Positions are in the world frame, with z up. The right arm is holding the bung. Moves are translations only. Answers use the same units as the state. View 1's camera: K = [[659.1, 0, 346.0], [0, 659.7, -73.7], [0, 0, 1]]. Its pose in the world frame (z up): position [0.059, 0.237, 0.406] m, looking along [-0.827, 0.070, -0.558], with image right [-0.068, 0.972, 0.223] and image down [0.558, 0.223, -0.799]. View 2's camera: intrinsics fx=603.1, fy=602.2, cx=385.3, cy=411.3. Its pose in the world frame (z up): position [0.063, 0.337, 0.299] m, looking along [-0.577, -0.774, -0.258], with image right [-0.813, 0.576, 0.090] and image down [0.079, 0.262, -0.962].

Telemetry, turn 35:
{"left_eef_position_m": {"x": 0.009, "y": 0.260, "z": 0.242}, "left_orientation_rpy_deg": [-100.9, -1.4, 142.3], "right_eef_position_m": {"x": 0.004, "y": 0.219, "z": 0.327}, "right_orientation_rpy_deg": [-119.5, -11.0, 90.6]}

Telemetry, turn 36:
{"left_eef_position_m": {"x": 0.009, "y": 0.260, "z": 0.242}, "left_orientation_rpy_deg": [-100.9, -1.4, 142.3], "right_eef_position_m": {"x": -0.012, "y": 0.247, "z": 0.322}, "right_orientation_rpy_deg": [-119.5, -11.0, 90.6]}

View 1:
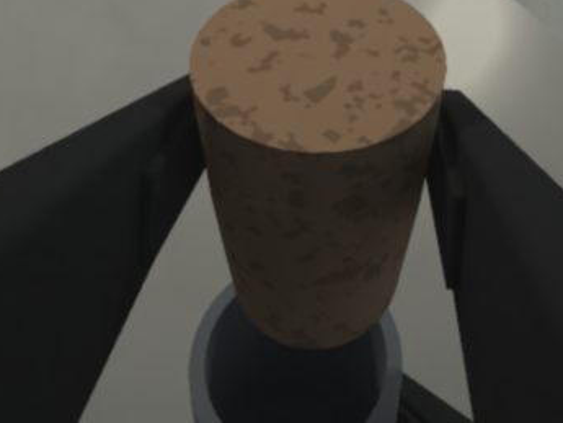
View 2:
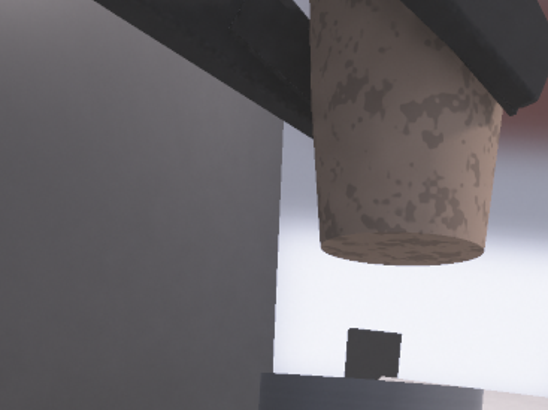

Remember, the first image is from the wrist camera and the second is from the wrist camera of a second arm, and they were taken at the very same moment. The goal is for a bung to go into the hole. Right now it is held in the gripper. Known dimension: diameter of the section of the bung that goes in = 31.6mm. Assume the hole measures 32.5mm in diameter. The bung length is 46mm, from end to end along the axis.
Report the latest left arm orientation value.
[-100.9, -1.4, 142.3]
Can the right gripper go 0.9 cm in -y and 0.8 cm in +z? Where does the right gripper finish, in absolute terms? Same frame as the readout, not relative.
{"x": -0.012, "y": 0.238, "z": 0.330}
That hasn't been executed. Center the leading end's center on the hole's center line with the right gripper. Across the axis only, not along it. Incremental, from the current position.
{"x": 0.002, "y": -0.003, "z": 0.000}
